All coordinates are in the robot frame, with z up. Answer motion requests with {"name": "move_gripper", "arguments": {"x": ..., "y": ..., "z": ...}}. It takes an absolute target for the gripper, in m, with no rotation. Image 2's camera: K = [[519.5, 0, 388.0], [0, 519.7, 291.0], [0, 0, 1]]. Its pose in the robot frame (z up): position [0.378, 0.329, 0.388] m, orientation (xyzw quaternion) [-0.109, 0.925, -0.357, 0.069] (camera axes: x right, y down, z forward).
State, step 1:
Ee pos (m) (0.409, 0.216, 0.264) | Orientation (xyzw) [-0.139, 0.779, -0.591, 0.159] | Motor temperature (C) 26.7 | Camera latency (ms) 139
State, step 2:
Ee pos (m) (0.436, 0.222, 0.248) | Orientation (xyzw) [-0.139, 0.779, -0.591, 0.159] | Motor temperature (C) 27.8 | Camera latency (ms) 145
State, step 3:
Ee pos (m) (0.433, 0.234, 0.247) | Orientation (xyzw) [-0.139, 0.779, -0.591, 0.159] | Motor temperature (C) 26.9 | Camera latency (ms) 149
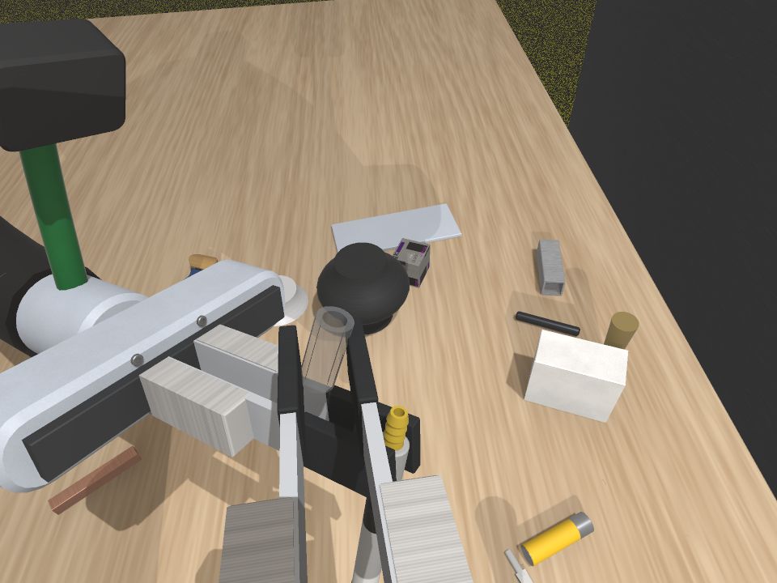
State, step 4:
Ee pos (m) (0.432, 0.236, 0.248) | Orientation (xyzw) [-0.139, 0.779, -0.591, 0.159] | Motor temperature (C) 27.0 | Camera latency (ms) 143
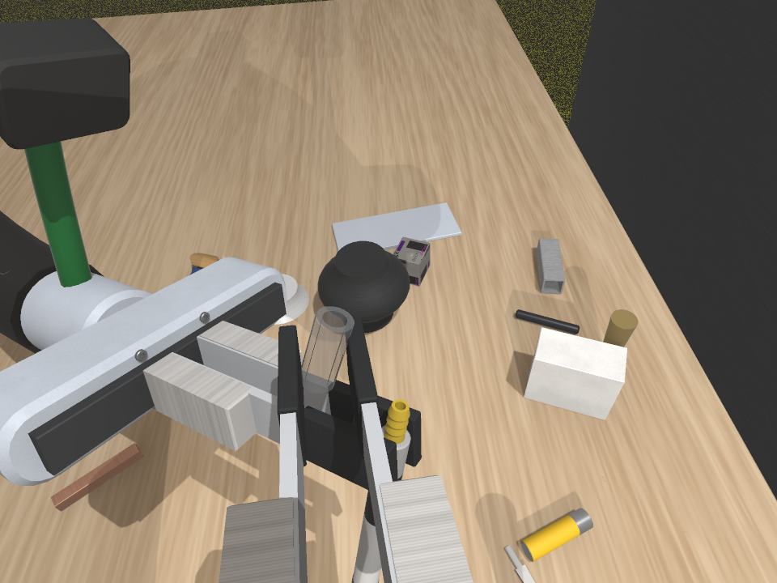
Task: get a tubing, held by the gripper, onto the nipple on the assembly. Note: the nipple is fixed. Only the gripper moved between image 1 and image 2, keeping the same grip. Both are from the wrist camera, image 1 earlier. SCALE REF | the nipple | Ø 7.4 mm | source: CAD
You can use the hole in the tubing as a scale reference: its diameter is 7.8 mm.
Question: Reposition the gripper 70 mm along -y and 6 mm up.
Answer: {"name": "move_gripper", "arguments": {"x": 0.432, "y": 0.166, "z": 0.254}}

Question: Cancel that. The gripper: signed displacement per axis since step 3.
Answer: (-0.001, 0.002, 0.001)

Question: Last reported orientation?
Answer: [-0.139, 0.779, -0.591, 0.159]

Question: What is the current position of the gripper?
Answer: (0.432, 0.236, 0.248)
